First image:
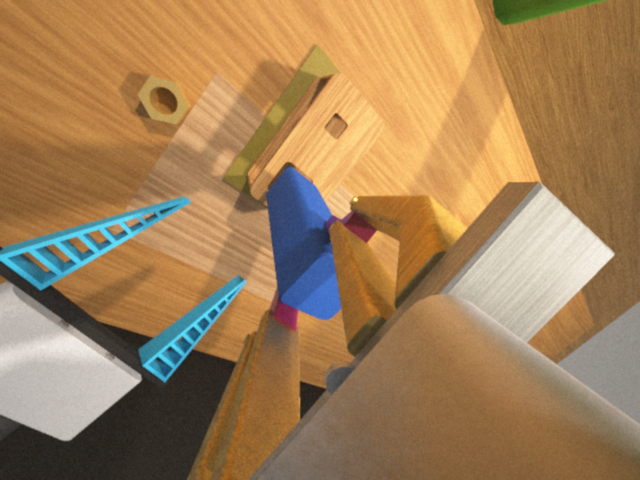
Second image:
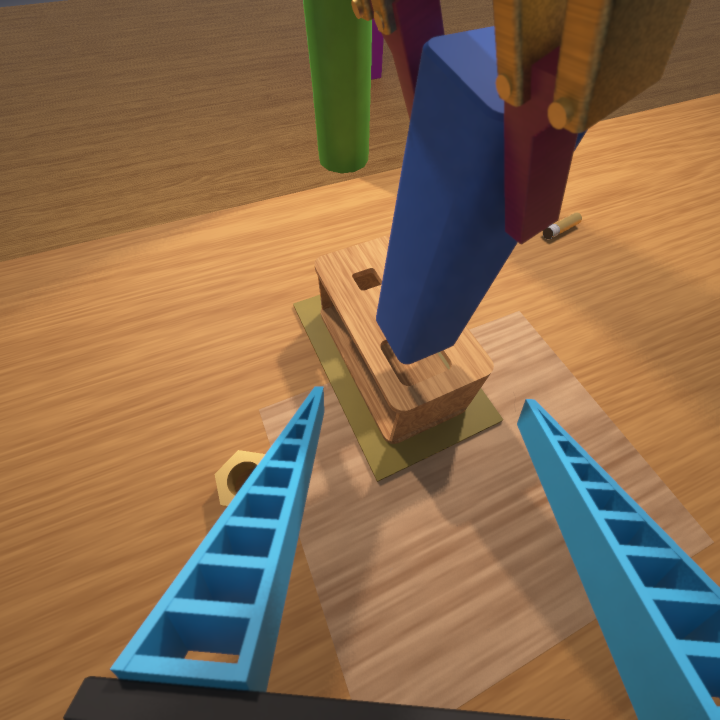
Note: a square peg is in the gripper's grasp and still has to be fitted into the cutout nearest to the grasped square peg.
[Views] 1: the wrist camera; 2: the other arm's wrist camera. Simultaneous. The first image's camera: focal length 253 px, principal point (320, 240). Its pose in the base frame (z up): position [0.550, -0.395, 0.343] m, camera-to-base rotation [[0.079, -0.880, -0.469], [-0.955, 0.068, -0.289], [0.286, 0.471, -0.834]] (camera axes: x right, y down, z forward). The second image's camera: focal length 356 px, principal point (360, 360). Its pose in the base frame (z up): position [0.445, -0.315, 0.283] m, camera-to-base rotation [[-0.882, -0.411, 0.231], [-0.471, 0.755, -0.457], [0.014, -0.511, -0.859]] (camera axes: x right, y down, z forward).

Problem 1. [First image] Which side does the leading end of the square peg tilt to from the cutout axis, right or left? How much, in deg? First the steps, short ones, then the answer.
Leading end at (291, 192)
50 mm back along its center line: (299, 215)
If it were straight, that would be at (303, 211)
The difference has a component of 4.0 px left
At about 1.2 px/mm, that's 4.0 / 1.2 = 3.3 mm
Its tail end leans asin(3.3 / 50) = 4° that way, so its leading end points right
=> Right, 4°

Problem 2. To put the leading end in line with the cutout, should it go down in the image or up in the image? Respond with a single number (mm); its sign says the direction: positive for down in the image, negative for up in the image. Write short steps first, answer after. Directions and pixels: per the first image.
Leading end at (291, 192), cutout at (290, 185)
Gap along the axis ≈ 33.7 mm
Pushed straight in, it lands at (285, 182)
Its miss has a component of 3.4 px up in the image
Scale that way ≈ 0.89 px/mm
Offset = 3.4 / 0.89 = 3.8 mm
=> 3.8

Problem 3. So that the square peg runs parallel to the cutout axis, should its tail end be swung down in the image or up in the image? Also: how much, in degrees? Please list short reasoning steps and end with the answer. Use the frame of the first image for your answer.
Leading end at (291, 192)
50 mm back along its center line: (299, 215)
If it were straight, that would be at (303, 211)
The difference has a component of 4.1 px down in the image
At about 1.13 px/mm, that's 4.1 / 1.13 = 3.6 mm
Its tail end leans asin(3.6 / 50) = 4° that way, so its leading end points up in the image
=> Up, 4°

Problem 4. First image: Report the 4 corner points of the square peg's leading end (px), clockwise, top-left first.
(288, 165), (317, 188), (294, 215), (265, 195)

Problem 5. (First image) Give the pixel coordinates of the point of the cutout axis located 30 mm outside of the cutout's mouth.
(296, 194)

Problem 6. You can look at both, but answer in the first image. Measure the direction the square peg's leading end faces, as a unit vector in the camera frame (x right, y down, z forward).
[-0.22, -0.54, 0.81]

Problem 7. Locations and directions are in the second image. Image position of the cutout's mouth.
(415, 354)

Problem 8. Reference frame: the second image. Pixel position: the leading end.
(415, 329)

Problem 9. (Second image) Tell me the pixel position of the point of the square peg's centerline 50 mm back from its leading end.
(435, 277)

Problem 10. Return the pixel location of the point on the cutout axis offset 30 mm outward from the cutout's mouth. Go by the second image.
(422, 329)

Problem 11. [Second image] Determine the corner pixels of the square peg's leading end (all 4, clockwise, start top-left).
(374, 316), (425, 297), (456, 343), (402, 365)

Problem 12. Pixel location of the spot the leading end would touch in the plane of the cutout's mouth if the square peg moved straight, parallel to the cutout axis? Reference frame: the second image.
(407, 358)

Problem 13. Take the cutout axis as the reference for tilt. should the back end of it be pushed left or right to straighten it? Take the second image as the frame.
left

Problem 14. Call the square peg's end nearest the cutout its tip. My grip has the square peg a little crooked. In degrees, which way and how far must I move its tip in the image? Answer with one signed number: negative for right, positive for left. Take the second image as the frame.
-4°

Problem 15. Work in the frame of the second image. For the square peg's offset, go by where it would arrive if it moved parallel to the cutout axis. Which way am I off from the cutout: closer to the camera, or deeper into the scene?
Closer to the camera.

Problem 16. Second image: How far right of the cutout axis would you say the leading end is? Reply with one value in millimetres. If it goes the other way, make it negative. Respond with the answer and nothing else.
-4.4

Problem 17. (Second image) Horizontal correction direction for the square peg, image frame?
right
